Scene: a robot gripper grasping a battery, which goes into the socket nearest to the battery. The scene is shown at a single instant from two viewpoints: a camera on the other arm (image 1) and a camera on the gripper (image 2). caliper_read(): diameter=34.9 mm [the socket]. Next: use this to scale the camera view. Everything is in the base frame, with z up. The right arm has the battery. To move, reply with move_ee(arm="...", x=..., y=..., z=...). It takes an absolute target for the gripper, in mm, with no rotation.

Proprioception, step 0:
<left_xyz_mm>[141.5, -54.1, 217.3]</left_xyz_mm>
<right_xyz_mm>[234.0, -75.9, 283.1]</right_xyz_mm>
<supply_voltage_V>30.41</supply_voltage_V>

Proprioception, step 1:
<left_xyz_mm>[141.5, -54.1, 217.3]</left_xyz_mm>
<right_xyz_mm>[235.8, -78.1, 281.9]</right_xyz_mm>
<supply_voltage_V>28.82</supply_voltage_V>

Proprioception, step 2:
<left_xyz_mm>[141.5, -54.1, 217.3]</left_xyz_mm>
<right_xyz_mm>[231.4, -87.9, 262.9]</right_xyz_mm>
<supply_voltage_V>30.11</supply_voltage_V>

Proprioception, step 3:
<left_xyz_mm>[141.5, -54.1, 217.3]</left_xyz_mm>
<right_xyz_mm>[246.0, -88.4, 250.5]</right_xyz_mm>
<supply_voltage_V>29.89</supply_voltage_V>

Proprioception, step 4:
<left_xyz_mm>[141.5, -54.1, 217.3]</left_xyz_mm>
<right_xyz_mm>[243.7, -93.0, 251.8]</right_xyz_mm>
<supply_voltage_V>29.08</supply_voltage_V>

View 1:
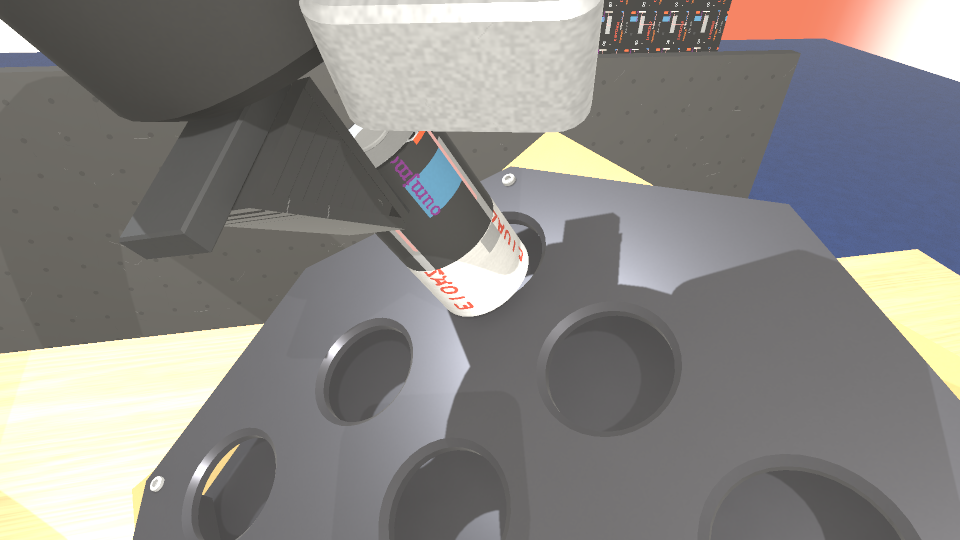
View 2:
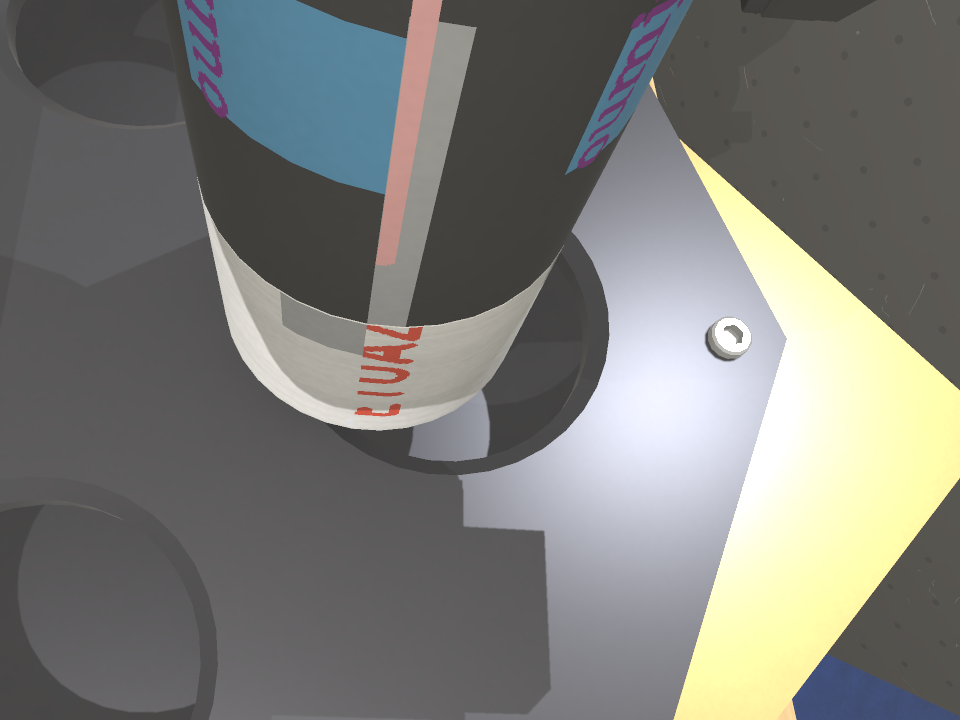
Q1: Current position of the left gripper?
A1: [141.5, -54.1, 217.3]
